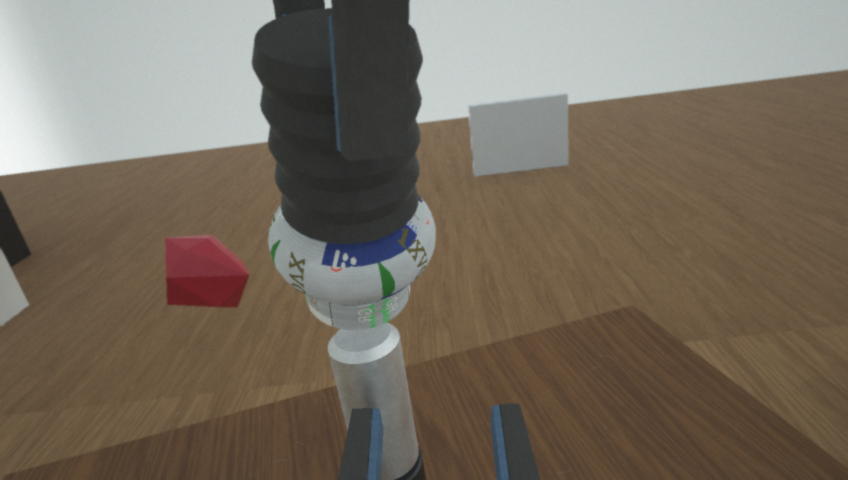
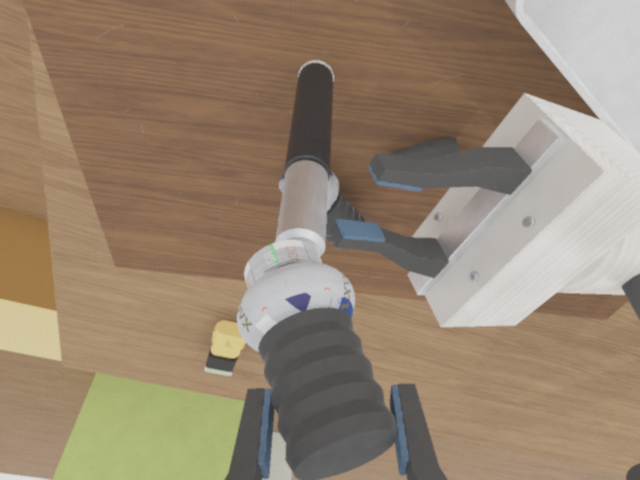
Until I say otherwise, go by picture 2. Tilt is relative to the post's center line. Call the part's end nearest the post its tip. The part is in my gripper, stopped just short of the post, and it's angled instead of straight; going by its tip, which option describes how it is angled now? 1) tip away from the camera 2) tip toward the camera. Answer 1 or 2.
1
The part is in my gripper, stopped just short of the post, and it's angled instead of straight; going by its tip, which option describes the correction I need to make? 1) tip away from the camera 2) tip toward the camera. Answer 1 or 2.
2
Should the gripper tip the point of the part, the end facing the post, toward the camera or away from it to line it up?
Toward the camera
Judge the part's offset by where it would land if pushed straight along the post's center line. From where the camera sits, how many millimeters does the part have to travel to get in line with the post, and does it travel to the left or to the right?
5.4 mm, to the right
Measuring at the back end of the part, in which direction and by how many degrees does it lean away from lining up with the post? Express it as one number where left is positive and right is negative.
-20°
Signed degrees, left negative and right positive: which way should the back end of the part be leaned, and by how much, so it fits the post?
-20°
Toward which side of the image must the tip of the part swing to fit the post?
Right
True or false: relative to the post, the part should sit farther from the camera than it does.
True
